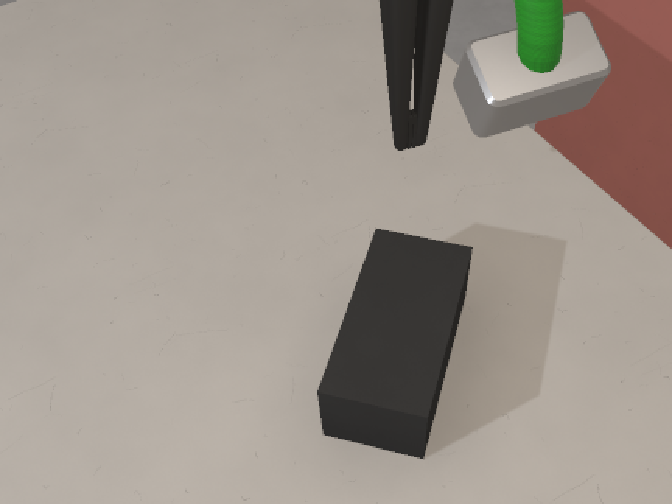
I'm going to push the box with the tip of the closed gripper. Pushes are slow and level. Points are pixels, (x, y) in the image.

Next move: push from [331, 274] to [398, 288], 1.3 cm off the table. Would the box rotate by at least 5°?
Yes
